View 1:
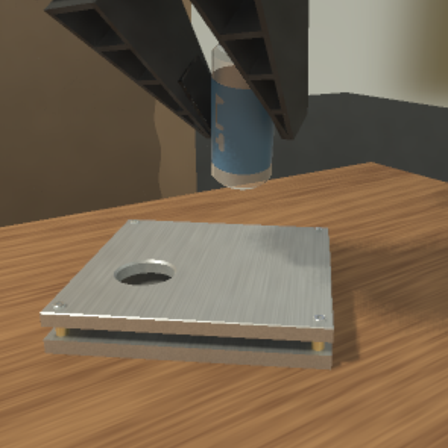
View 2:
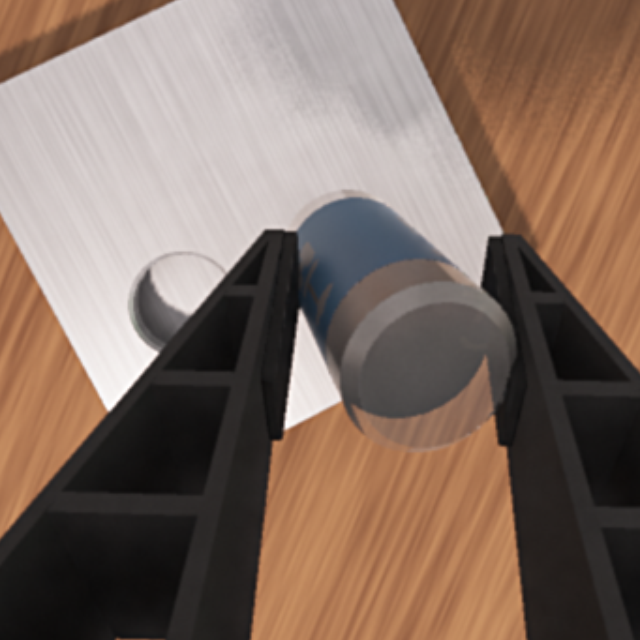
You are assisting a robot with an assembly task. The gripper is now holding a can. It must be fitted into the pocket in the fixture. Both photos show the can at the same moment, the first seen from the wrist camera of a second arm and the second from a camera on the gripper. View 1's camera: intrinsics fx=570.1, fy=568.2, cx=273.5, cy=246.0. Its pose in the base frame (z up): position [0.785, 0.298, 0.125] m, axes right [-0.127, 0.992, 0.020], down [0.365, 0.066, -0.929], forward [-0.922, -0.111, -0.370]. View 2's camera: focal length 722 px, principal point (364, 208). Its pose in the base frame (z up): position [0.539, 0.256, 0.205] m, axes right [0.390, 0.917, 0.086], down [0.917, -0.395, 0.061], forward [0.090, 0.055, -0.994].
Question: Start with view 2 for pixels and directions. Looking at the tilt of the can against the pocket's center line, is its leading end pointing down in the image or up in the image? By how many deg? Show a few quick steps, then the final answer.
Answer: Leading end at (342, 247)
50 mm back along its center line: (427, 364)
If it were straight, that would be at (364, 292)
The difference has a component of 76.3 px down in the image
At about 7.6 px/mm, that's 76.3 / 7.6 = 10.0 mm
Its back end leans asin(10.0 / 50) = 12° that way, so its leading end points up in the image
So: Up, 12°
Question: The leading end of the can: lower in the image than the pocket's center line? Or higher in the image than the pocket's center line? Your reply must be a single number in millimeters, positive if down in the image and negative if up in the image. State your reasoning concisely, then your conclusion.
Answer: Leading end at (342, 247), pocket at (183, 304)
Gap along the axis ≈ 45.4 mm
Pushed straight in, it lands at (332, 227)
Its miss has a component of 75.6 px up in the image
Scale that way ≈ 3.85 px/mm
Offset = 75.6 / 3.85 = 19.6 mm
So: -19.6
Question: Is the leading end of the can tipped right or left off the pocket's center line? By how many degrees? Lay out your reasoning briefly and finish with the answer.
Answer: Leading end at (342, 247)
50 mm back along its center line: (427, 364)
If it were straight, that would be at (364, 292)
The difference has a component of 65.0 px right
At about 7.64 px/mm, that's 65.0 / 7.64 = 8.5 mm
Its back end leans asin(8.5 / 50) = 10° that way, so its leading end points left
So: Left, 10°
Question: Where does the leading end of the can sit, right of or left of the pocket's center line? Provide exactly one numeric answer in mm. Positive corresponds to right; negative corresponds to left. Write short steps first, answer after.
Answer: Leading end at (342, 247), pocket at (183, 304)
Gap along the axis ≈ 45.4 mm
Pushed straight in, it lands at (332, 227)
Its miss has a component of 149.9 px right
Scale that way ≈ 3.91 px/mm
Offset = 149.9 / 3.91 = 38.3 mm
So: 38.3
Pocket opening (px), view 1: (145, 271)
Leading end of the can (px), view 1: (241, 176)
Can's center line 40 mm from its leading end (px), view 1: (244, 83)
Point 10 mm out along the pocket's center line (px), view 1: (144, 251)
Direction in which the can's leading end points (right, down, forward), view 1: [-0.07, 0.80, 0.60]
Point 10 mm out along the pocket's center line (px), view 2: (176, 312)
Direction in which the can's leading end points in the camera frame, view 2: [-0.25, -0.26, 0.93]
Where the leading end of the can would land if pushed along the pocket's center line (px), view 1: (241, 275)
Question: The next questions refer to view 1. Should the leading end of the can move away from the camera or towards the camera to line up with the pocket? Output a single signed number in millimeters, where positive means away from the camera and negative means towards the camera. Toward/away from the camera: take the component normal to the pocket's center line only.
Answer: 8.6
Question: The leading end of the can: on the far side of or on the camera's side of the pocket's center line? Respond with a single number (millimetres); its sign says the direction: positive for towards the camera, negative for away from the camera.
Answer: 8.6
